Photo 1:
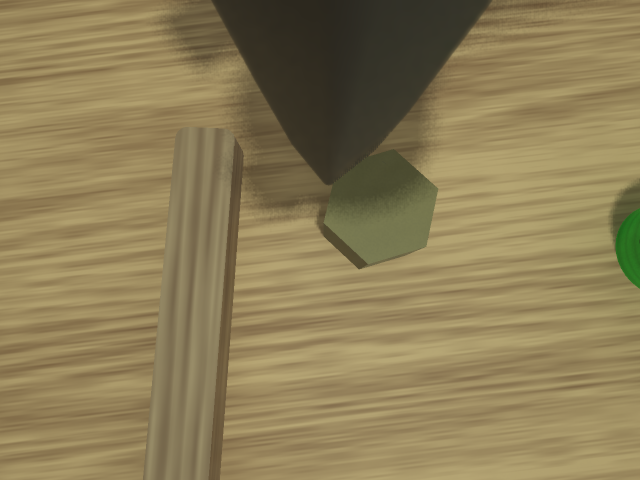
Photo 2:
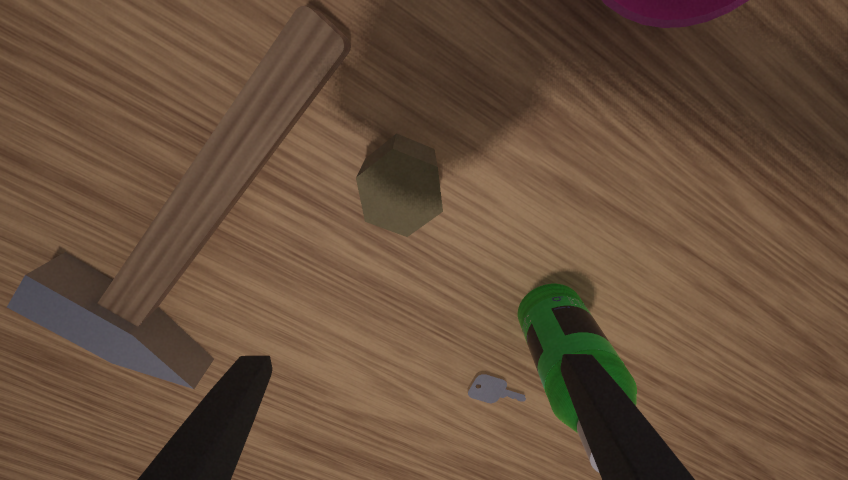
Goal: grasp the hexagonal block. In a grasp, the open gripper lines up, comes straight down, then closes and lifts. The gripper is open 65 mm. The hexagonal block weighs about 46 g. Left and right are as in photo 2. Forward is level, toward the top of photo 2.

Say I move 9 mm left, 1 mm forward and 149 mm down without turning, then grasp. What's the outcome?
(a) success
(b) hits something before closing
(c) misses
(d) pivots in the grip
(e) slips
a

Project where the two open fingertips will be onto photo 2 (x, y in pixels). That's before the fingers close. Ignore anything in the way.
(341, 174) and (459, 175)

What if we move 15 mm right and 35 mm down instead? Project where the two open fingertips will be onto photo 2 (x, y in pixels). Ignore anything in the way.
(358, 281) and (572, 281)

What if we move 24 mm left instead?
(163, 363) and (455, 362)

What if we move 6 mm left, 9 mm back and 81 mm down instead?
(323, 243) and (480, 243)
